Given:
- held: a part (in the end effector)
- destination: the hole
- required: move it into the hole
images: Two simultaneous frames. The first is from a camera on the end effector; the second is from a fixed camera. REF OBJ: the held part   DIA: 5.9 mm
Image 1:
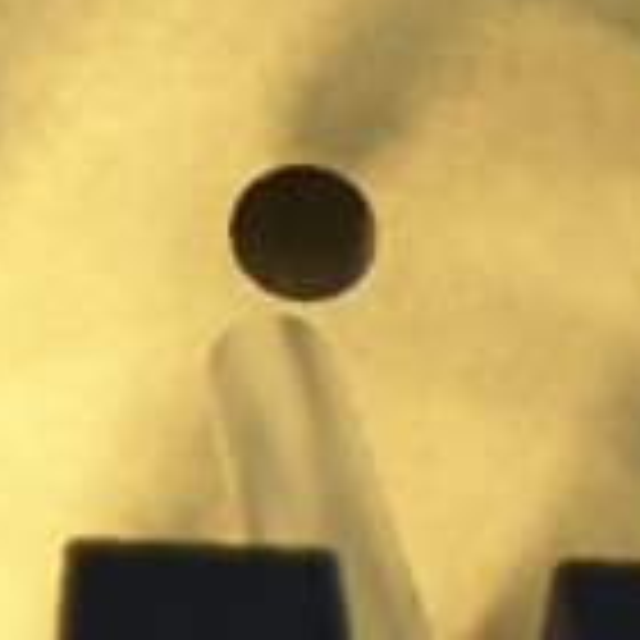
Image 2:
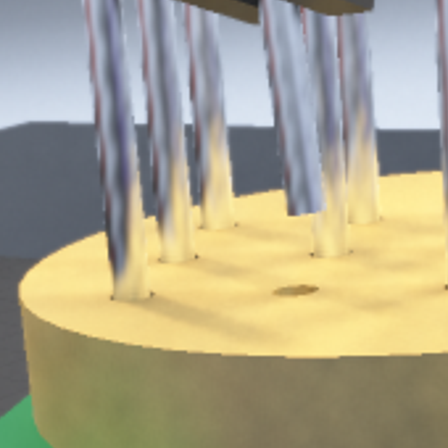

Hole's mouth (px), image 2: (295, 290)
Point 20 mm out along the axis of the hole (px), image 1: (338, 452)
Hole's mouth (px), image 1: (303, 233)
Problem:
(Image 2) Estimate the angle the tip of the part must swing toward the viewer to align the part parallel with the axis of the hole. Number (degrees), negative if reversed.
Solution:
-2.4
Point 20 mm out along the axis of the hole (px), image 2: (285, 154)
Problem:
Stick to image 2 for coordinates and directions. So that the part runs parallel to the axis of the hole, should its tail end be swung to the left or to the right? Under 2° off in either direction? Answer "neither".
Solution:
Right
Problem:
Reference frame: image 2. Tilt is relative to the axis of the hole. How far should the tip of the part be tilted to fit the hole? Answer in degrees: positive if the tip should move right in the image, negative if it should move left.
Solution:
-3.7°
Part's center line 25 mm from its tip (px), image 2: (283, 36)
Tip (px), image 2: (306, 211)
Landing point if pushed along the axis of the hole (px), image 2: (312, 289)
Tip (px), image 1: (273, 378)
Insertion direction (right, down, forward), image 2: [0.10, 0.94, 0.34]
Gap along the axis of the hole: 11.5 mm
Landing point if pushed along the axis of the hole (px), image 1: (259, 260)
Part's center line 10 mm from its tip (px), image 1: (308, 504)
